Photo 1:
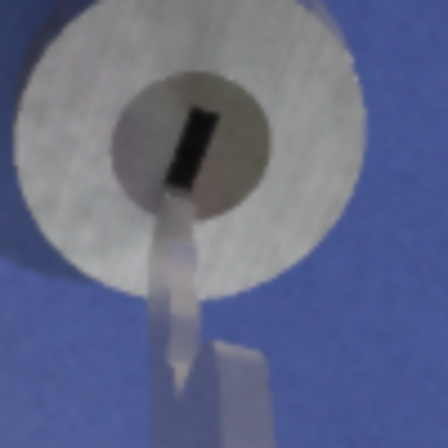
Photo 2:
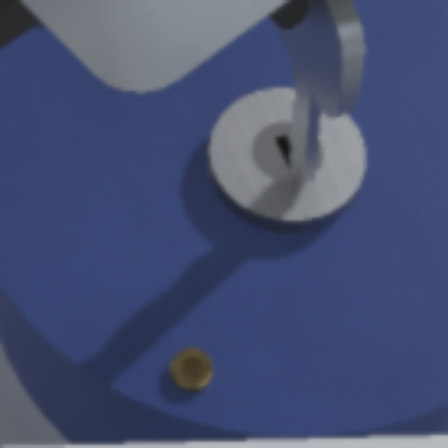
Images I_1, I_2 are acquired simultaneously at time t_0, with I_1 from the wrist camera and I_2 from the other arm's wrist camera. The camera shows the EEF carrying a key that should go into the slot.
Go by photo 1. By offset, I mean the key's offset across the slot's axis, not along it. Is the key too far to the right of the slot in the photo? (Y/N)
N
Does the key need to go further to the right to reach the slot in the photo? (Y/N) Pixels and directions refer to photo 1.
Y
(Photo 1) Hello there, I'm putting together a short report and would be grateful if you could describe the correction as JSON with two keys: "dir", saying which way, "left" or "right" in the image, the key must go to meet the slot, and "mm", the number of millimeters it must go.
{"dir": "right", "mm": 2.2}
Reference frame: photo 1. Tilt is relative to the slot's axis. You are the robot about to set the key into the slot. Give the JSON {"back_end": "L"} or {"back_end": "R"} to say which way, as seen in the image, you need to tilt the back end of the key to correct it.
{"back_end": "R"}
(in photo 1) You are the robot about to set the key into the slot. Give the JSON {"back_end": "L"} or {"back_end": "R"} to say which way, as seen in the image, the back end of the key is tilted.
{"back_end": "L"}
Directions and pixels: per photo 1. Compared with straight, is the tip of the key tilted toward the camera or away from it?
The tip is tilted 2° away from the camera.
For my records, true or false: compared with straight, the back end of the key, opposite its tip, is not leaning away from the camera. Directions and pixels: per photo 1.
True
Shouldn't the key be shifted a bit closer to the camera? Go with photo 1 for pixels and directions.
Yes
